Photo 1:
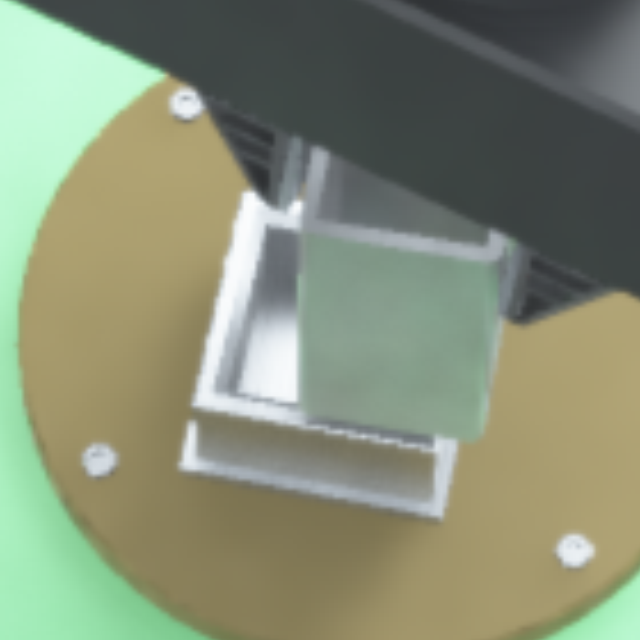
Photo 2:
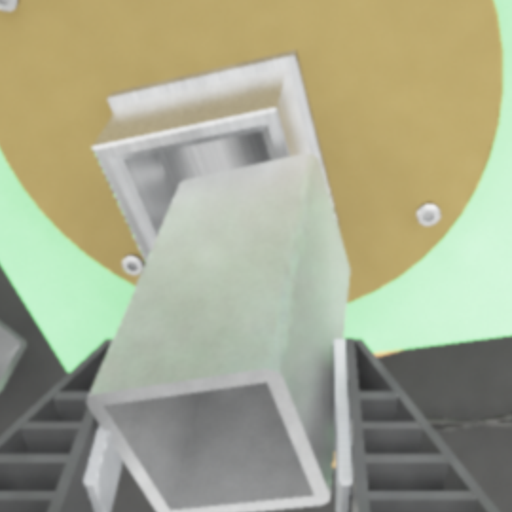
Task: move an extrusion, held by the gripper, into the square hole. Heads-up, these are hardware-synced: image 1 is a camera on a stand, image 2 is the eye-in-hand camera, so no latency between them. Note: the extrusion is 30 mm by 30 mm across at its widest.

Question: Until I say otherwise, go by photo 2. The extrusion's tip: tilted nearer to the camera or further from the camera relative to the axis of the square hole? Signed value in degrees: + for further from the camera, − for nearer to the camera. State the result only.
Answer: 0
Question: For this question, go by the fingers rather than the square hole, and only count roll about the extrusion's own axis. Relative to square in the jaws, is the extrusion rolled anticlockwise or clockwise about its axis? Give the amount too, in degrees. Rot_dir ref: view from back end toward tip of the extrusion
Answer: 16 degrees anticlockwise
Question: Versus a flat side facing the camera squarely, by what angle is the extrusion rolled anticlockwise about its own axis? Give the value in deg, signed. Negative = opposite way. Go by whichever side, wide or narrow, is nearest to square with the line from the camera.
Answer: 29
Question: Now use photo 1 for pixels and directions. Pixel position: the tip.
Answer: (403, 344)
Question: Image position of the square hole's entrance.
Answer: (338, 318)
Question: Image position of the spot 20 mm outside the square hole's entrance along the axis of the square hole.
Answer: (340, 261)
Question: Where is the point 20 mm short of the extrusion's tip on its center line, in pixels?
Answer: (407, 288)
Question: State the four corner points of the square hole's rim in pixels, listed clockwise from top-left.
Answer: (265, 218), (449, 252), (414, 420), (226, 384)
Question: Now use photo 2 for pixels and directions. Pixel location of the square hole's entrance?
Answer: (213, 215)
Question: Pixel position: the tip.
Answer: (266, 231)
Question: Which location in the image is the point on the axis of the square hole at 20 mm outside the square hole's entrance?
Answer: (195, 268)
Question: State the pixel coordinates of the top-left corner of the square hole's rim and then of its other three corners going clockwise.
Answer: (120, 164), (260, 135), (299, 263), (173, 283)
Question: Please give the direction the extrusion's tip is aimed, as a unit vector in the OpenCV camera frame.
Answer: [0.09, -0.69, 0.72]
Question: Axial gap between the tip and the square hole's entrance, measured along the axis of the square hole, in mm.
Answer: 3 mm
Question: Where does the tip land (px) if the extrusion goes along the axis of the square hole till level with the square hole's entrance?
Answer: (268, 223)
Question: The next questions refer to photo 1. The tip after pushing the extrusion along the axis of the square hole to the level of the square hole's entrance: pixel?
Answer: (403, 353)
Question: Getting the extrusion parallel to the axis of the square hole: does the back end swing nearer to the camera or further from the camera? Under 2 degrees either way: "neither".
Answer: neither
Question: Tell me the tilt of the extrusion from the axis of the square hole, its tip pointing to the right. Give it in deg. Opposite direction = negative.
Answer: 0
